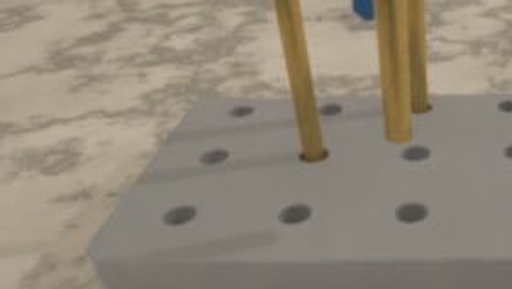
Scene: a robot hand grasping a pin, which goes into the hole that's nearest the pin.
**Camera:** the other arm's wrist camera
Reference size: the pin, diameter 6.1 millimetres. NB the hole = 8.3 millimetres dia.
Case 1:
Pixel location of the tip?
(398, 137)
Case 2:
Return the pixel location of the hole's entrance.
(411, 212)
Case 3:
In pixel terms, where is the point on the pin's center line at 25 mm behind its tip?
(390, 20)
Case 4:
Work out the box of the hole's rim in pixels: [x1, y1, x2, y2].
[394, 202, 427, 221]
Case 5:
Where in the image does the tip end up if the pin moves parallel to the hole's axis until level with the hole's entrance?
(403, 211)
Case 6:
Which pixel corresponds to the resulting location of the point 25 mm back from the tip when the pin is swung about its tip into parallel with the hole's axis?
(390, 20)
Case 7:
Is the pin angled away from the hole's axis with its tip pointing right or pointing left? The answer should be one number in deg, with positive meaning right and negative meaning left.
0.0
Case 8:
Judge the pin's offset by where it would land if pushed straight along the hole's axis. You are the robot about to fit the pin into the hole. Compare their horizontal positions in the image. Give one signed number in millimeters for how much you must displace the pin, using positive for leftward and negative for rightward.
-2 mm
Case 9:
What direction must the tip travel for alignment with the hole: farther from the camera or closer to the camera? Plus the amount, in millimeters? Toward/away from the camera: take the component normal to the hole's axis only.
0 mm
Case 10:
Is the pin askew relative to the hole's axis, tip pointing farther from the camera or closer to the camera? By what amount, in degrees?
0.0°
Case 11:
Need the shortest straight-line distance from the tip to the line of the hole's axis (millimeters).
2 mm
